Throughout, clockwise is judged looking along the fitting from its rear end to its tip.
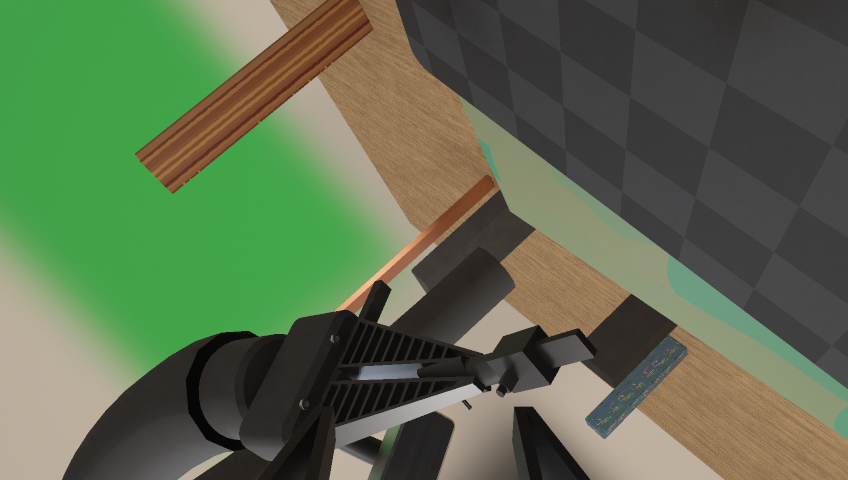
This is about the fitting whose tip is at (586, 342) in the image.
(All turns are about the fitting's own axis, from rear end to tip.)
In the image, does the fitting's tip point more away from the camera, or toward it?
Toward
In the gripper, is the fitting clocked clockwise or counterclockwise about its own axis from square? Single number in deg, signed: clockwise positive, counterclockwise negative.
-16
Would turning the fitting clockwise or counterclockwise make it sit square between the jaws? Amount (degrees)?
Clockwise, 16°
